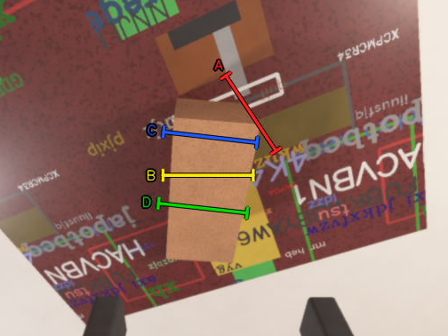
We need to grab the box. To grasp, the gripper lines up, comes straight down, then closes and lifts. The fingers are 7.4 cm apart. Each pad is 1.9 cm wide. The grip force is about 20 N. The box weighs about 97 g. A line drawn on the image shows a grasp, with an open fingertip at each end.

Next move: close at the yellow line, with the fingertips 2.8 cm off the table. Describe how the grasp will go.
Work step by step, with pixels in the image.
Open fingertips: [163, 175] and [253, 175]
Way in: clear.
The fingers overlap it by 2.7 cm from their tips.
Width at the pads: 5.8 cm
Once gripped, the pads press on it about 5° from head-on.
Weight: about 97 g
Center of mass: [205, 182], 0.8 cm horizontally from the middle of where it's gripped
The pads can hold that.
Answer: It's held firmly, and lifts cleanly.
